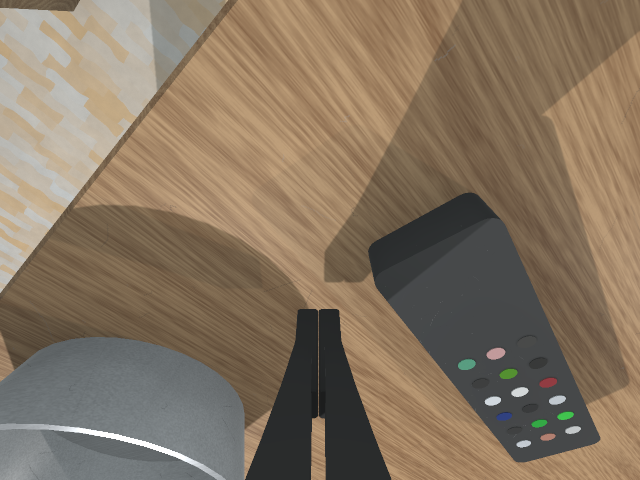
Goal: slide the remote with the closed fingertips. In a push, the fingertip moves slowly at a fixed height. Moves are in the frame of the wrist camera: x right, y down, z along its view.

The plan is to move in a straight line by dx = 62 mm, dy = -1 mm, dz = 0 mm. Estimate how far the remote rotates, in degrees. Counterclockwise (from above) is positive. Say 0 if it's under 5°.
-20

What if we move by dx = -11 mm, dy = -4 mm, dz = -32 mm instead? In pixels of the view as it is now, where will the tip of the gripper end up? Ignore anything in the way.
[279, 337]

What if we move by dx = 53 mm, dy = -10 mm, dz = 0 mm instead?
[454, 297]
